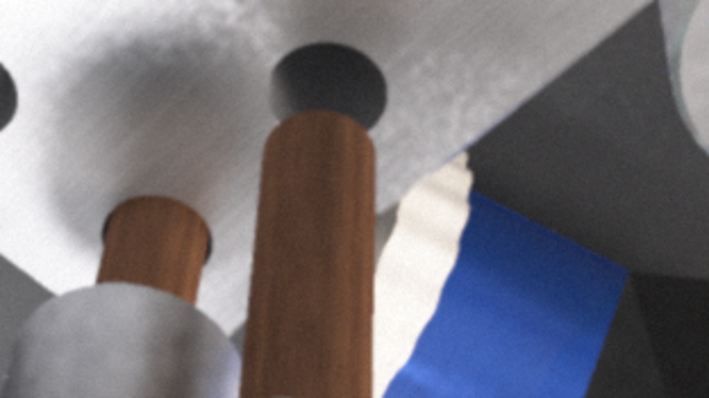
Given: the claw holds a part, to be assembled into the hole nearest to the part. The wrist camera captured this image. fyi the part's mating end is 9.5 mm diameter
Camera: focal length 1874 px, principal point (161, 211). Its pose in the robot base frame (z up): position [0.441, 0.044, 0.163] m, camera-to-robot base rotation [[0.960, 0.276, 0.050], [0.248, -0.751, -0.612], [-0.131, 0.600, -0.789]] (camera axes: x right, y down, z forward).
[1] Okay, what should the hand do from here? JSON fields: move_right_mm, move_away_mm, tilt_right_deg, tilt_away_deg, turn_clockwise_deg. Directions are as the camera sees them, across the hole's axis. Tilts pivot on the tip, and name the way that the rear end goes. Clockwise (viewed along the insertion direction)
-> {"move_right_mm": 0.1, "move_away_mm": 0.2, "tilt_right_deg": -2, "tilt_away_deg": 1, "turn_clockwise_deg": 0}

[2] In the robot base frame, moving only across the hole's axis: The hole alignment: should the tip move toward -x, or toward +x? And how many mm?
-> 0.1 mm +x

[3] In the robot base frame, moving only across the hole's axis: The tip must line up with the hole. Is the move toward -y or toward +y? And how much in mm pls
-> 0.1 mm -y

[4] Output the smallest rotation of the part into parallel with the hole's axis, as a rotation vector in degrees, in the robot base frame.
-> [2, -1, 0]

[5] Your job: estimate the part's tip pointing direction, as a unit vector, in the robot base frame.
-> [-0.03, -0.03, -1.00]

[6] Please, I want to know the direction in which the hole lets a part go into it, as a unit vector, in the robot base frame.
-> [0.00, 0.00, -1.00]
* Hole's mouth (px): (327, 93)
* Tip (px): (319, 157)
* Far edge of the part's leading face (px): (314, 203)
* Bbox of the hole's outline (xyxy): [267, 42, 387, 143]
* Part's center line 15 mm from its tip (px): (313, 267)
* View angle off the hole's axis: 34°
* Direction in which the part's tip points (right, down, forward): [0.10, -0.58, 0.81]
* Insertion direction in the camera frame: [0.13, -0.60, 0.79]
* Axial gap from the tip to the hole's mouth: 10.0 mm
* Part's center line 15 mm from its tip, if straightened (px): (306, 270)
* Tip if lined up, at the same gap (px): (319, 159)
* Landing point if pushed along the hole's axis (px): (326, 92)
